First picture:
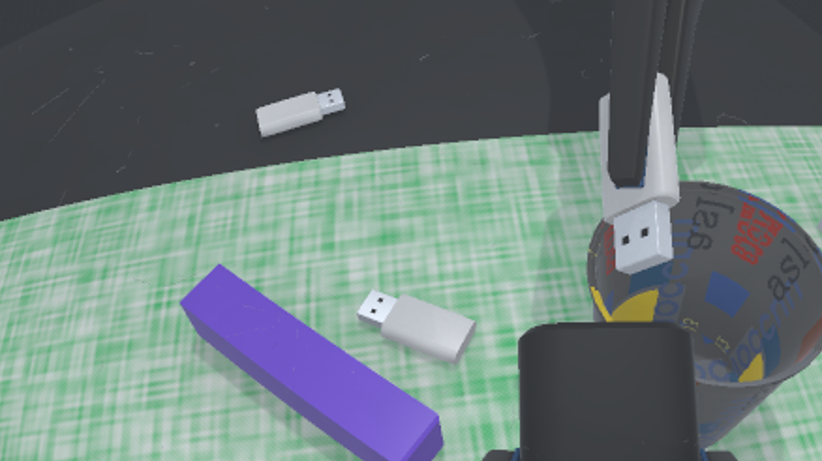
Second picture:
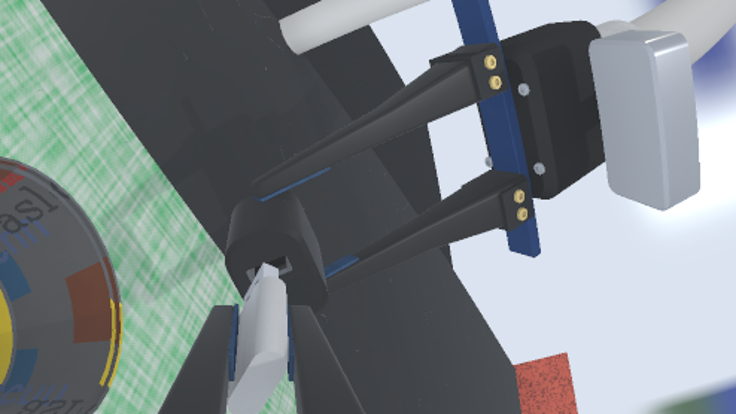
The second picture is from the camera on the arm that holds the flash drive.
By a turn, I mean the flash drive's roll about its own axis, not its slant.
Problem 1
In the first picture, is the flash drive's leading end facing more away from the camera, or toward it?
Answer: toward
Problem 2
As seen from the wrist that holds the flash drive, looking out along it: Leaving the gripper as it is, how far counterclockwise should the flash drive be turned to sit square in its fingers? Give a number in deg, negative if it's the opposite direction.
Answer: +26
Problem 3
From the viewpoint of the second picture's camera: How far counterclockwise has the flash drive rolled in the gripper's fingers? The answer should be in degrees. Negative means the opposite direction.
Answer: -26
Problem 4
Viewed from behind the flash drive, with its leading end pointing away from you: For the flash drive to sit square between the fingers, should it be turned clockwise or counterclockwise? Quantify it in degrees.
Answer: counterclockwise, 26°
